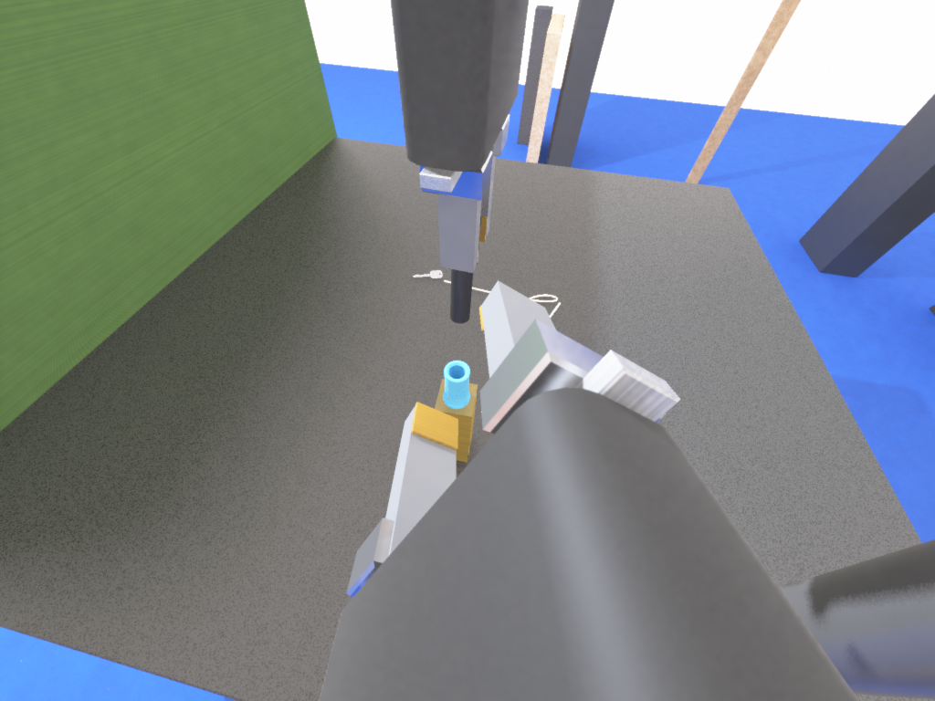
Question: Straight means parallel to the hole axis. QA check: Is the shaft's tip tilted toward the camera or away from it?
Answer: The tip is tilted 4° toward the camera.

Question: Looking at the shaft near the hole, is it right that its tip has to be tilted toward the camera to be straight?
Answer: No

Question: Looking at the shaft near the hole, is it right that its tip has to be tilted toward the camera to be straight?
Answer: No

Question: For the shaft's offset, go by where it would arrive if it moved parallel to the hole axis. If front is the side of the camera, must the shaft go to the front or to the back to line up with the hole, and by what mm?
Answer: To the front, 3.9 mm.

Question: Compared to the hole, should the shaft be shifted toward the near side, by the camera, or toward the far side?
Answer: Toward the near side, 3.9 mm.

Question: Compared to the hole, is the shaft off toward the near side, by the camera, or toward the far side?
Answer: Toward the far side, 3.9 mm.
